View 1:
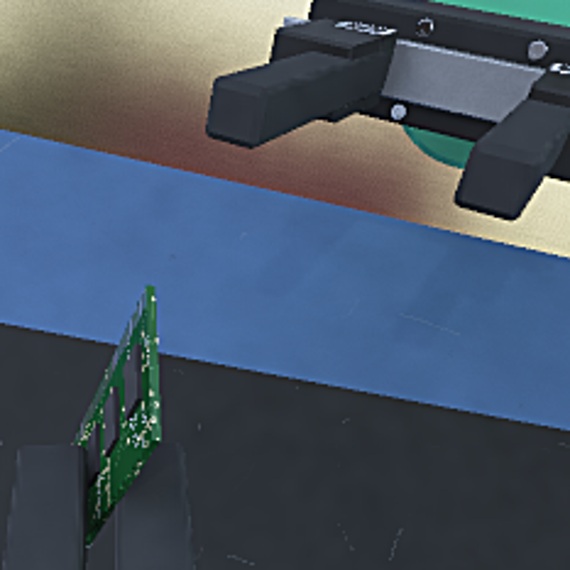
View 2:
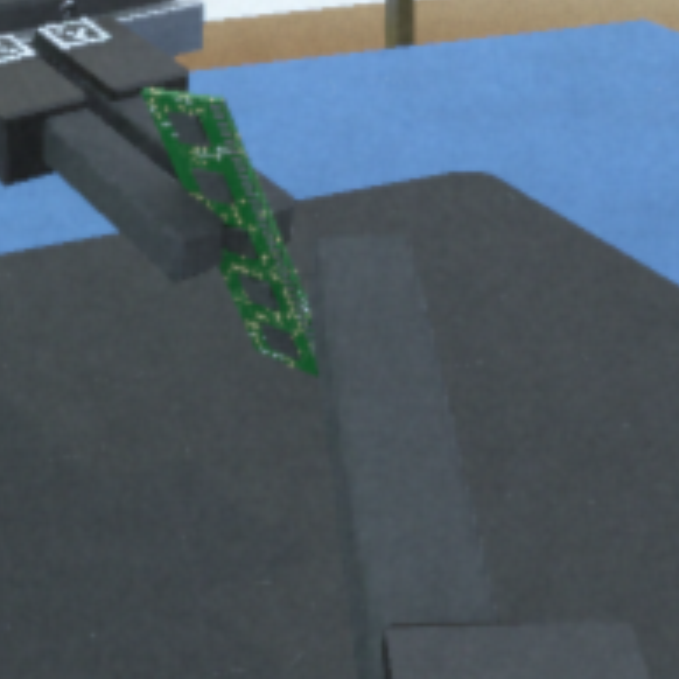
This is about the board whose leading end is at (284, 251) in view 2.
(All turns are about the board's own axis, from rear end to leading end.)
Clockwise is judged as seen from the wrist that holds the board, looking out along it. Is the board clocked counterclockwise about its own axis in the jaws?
no
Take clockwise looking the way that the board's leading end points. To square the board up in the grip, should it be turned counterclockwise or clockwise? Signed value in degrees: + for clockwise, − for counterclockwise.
-17
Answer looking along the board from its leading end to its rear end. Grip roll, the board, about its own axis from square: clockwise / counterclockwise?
counterclockwise
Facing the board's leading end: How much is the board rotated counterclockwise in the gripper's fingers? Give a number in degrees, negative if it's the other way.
+17
